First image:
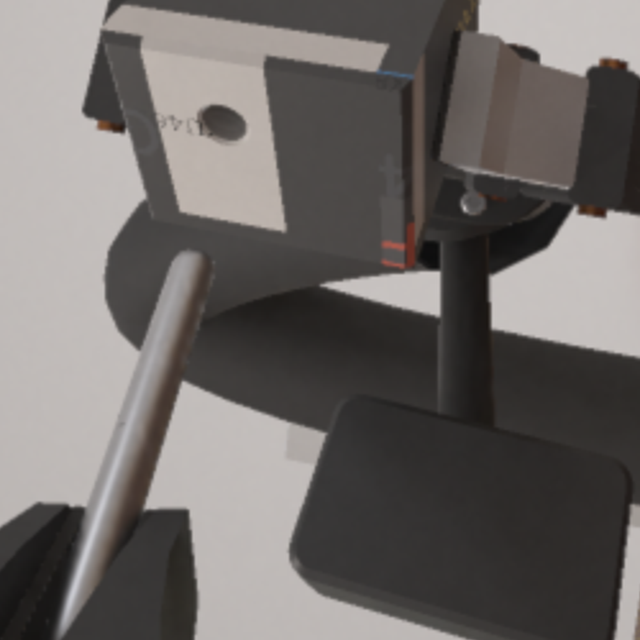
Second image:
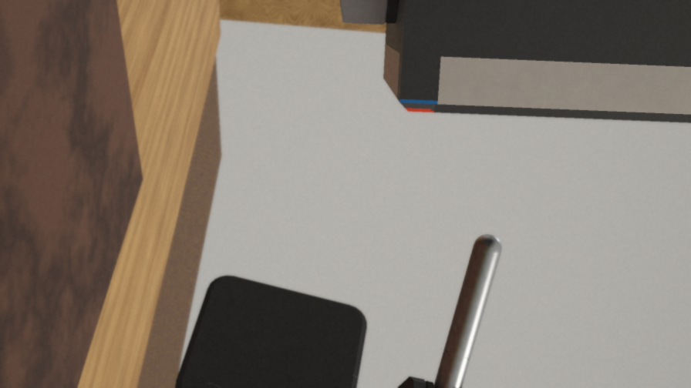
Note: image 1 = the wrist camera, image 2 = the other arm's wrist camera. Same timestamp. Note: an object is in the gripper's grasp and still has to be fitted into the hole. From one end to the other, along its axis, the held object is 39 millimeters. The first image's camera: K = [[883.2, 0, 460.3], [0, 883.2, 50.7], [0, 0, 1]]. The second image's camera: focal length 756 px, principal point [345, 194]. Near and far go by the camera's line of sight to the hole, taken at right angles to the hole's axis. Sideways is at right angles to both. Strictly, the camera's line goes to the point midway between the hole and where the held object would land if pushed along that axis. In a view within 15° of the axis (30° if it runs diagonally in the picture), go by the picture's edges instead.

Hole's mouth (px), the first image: [223, 125]
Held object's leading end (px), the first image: [197, 254]
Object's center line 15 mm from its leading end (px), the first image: [150, 400]
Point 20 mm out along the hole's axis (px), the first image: [136, 261]
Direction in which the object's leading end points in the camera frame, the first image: [0.02, -0.61, 0.79]
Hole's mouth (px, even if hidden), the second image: [556, 99]
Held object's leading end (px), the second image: [491, 235]
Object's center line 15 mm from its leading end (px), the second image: [463, 332]
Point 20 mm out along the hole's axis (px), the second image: [540, 245]
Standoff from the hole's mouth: 19.5 mm
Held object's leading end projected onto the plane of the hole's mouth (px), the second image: [503, 96]
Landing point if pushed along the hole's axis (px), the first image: [274, 120]

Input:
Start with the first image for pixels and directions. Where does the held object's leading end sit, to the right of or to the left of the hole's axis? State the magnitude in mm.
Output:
Right, 4.6 mm

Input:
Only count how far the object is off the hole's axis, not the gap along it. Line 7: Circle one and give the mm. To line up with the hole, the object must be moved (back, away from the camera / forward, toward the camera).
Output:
Back, away from the camera, 5.0 mm

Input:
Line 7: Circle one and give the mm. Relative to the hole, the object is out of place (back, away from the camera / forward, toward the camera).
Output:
Forward, toward the camera, 5.0 mm
